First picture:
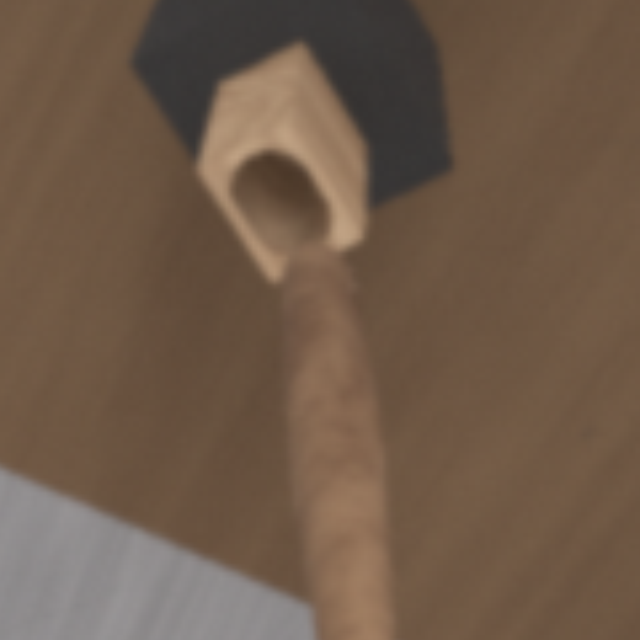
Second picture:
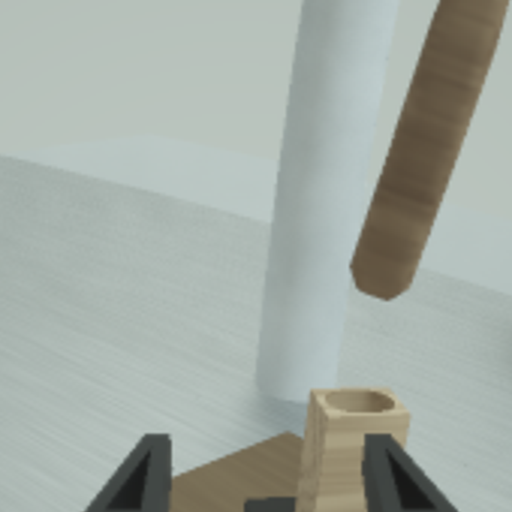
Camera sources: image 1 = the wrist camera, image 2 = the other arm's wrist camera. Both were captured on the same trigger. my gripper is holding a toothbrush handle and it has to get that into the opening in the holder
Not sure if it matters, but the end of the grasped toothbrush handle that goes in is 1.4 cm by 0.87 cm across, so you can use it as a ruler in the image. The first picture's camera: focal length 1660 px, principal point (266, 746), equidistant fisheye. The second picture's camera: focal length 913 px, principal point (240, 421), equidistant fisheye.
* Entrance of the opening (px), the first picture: (281, 203)
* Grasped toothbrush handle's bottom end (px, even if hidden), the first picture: (317, 290)
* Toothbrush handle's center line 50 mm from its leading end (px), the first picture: (331, 417)
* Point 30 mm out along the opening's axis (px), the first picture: (269, 295)
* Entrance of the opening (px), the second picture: (360, 401)
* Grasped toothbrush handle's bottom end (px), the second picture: (374, 292)
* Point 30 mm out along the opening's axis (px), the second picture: (377, 280)
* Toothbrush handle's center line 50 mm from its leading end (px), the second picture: (449, 76)
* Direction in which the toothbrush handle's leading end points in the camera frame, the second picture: [-0.25, 0.81, 0.54]
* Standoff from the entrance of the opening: 29.1 mm
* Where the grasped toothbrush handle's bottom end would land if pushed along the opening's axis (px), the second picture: (356, 411)
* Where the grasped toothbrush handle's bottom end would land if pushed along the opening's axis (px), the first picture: (323, 201)
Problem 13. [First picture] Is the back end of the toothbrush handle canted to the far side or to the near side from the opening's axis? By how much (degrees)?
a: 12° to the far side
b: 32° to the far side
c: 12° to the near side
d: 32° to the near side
c
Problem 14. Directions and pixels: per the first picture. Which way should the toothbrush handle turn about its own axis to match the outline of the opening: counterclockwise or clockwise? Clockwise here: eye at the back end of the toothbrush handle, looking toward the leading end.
Counterclockwise
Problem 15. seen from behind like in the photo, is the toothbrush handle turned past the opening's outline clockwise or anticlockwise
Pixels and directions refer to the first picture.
clockwise
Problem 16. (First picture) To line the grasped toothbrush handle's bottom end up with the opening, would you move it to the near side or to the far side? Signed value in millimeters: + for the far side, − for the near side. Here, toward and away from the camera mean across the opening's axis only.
1.0
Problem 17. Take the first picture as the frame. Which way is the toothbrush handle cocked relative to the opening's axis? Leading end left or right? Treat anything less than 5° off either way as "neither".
neither
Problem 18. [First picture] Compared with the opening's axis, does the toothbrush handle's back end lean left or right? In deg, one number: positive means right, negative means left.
2
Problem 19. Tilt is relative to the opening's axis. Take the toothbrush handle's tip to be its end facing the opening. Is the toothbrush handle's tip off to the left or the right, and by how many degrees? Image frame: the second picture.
The left, 11°
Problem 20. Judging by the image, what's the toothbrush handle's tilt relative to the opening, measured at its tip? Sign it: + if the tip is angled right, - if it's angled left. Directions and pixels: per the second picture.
-11°
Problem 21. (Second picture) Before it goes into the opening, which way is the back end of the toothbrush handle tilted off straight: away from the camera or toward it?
The back end is tilted 5° toward the camera.
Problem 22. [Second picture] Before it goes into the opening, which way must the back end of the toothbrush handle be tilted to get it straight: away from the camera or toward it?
The back end must be tilted 5° away from the camera.
